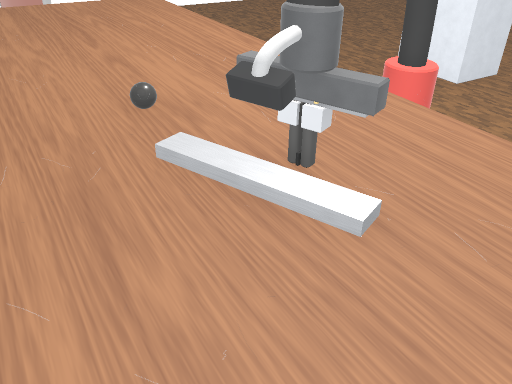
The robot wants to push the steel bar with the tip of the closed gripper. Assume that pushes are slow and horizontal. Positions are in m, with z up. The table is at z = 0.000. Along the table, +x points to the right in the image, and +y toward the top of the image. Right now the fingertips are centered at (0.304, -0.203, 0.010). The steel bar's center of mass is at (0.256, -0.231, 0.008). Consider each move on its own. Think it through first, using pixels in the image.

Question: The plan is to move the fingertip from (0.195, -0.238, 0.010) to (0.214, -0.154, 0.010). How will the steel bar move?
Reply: Center of mass: (256, 176)
Path: (196, 178) to (220, 141)
Looking along the push, its line passes 0.058 m left of the center of mass.
Pushing on the left turns it clockwise.
Answer: It slides, and turns clockwise by about 25° (seen from above).

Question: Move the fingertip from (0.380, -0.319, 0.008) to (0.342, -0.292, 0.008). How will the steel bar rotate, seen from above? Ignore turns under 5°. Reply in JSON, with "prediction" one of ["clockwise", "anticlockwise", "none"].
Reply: Center of mass: (256, 176)
Path: (400, 229) to (350, 210)
The line of the push goes through the center of mass.
That leaves almost no lever to turn it.
Answer: {"prediction": "none"}

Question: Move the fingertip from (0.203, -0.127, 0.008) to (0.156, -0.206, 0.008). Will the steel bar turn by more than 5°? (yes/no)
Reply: Center of mass: (256, 176)
Path: (212, 133) to (162, 163)
Looking along the push, its line passes 0.099 m right of the center of mass.
Pushing on the right turns it counterclockwise.
Answer: yes

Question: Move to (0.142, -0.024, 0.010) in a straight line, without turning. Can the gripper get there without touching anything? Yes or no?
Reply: Path of the gripper's tip: (301, 162) to (175, 101)
Height above the table: 0.010 m to 0.010 m
Nothing is in the way.
Answer: Yes

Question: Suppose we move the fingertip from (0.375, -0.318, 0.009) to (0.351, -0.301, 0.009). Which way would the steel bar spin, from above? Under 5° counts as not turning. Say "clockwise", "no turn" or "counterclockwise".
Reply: Center of mass: (256, 176)
Path: (394, 227) to (363, 216)
Looking along the push, its line passes 0.002 m left of the center of mass.
That leaves almost no lever to turn it.
Answer: no turn
